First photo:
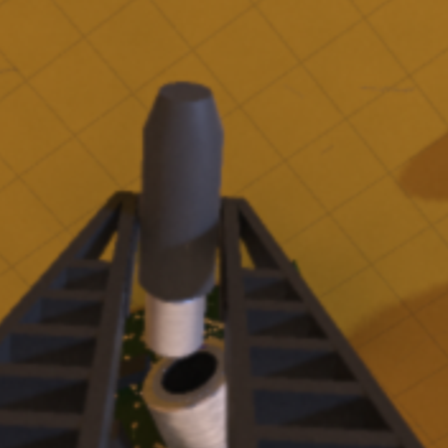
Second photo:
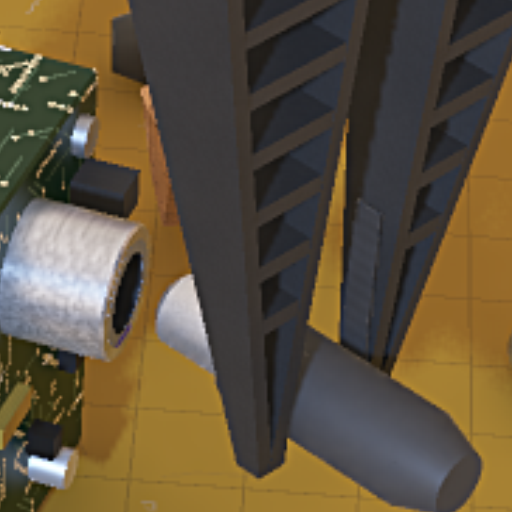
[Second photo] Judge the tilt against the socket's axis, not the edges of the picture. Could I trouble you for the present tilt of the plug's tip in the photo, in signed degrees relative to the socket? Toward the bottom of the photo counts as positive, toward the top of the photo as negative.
-15°

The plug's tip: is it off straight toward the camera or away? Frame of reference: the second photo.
Away, by 19°.
